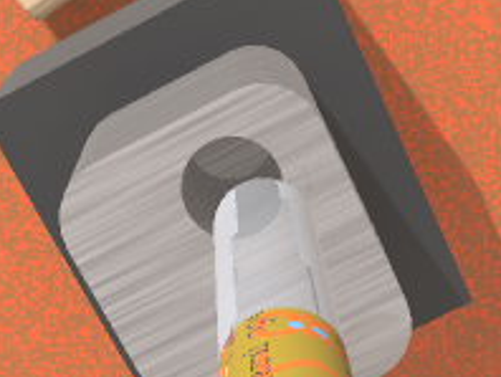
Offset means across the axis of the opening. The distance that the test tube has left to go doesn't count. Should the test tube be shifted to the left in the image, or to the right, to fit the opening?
It should be shifted to the left.

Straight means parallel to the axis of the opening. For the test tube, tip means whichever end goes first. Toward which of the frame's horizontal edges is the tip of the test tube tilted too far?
Toward the top edge

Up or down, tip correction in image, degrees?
Down 4°

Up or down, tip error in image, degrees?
Up 4°
